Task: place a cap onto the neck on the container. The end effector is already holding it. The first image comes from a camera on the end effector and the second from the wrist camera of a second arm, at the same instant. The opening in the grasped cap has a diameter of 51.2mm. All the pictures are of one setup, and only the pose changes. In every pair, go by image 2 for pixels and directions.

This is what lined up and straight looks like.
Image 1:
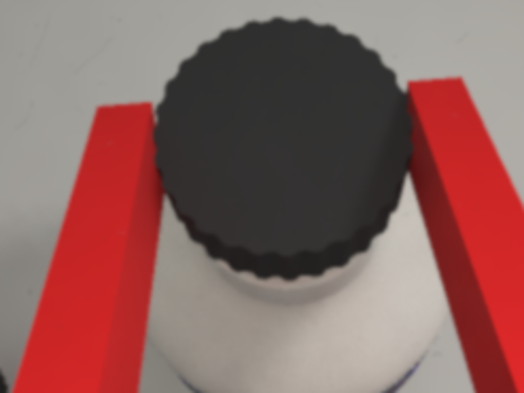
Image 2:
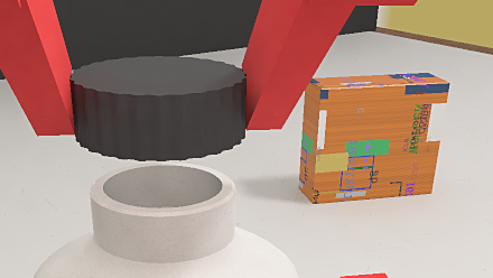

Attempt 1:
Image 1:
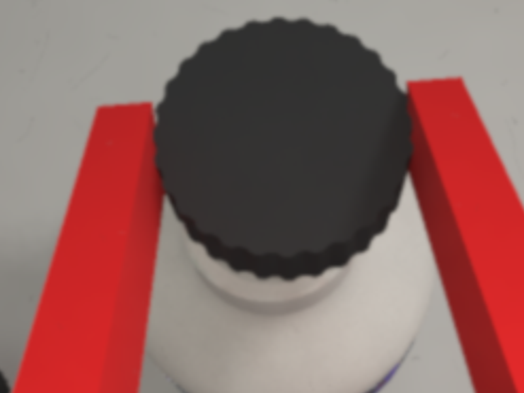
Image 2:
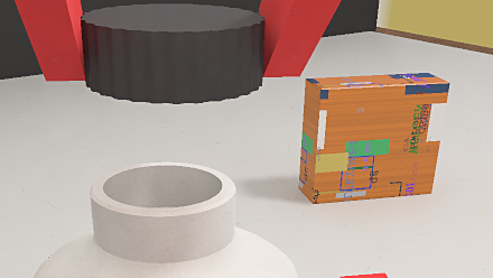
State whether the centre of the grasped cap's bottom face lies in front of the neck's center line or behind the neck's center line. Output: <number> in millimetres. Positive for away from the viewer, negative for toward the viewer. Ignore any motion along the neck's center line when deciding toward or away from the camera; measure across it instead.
-1.0
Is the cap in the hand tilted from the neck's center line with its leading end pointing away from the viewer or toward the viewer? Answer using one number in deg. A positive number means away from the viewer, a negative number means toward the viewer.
0
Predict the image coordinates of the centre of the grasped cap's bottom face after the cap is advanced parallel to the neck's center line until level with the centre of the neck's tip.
(177, 186)

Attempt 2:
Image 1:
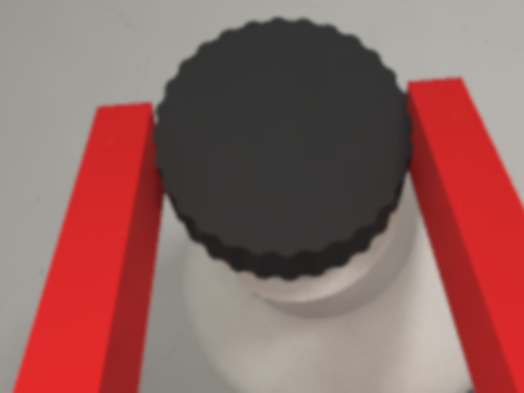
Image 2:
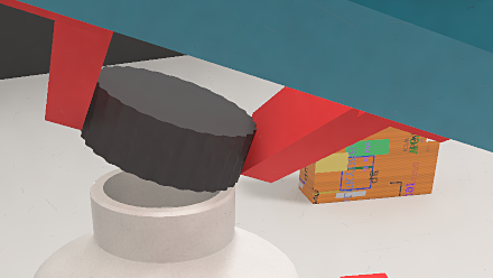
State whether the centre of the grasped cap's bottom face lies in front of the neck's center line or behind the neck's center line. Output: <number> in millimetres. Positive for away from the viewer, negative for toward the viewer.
5.0
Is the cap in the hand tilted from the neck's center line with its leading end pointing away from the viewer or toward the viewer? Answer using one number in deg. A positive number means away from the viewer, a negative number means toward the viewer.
2
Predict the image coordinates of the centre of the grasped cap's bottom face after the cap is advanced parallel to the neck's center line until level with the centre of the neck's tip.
(162, 180)

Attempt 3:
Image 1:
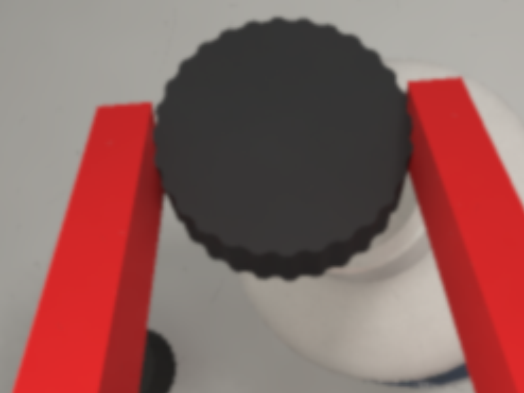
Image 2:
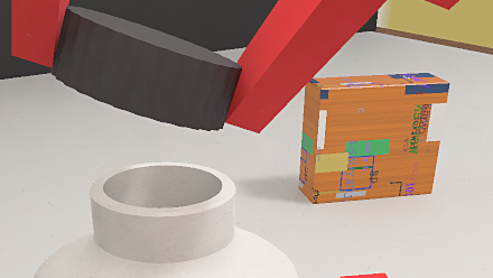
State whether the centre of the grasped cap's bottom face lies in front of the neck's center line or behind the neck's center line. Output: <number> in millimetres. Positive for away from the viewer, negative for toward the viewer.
-3.5
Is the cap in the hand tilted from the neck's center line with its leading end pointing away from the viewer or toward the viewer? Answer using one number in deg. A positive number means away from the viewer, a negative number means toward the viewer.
-5
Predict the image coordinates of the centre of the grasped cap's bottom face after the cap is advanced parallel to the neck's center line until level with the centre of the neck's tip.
(144, 189)
